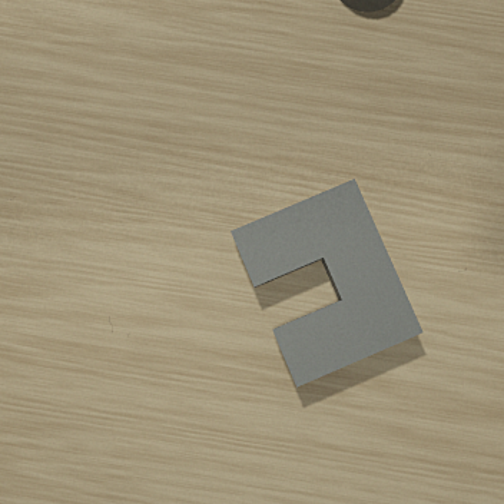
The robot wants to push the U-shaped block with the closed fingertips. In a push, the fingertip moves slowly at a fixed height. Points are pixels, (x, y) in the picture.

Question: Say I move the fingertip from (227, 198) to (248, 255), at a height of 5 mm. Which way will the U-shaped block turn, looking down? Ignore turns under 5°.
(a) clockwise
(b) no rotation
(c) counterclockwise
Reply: c
